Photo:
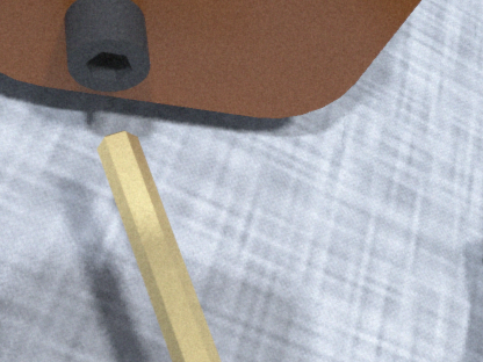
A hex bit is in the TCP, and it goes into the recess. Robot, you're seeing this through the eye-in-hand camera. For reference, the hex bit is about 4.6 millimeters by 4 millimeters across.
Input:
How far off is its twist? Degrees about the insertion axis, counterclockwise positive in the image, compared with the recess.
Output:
+22
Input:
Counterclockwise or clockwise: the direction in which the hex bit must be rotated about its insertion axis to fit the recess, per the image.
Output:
clockwise
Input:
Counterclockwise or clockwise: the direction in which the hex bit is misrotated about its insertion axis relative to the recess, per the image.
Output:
counterclockwise
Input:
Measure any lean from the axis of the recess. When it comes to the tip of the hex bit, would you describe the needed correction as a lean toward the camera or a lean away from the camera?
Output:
Away
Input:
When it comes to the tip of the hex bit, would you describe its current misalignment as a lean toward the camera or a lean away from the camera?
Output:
Toward
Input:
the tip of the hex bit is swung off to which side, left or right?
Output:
left
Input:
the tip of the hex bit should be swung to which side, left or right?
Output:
right
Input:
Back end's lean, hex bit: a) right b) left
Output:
a
